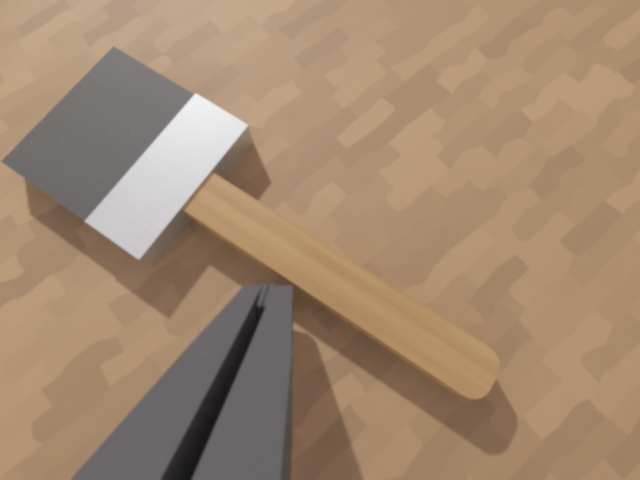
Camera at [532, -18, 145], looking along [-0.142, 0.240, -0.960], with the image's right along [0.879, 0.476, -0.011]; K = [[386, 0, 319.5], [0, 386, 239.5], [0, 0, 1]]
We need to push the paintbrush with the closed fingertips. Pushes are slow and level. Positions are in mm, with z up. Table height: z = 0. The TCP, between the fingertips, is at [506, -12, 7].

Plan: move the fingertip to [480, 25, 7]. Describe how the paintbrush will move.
It slides, and turns counterclockwise by about 20° (seen from above).

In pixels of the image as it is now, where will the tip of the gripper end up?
[259, 186]

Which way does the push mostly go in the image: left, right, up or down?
up

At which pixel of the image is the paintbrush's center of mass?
[199, 194]

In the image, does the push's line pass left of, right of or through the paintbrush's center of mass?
Right of it

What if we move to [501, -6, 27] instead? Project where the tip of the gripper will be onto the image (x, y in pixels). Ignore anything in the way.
[257, 268]

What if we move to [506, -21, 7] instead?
[257, 323]
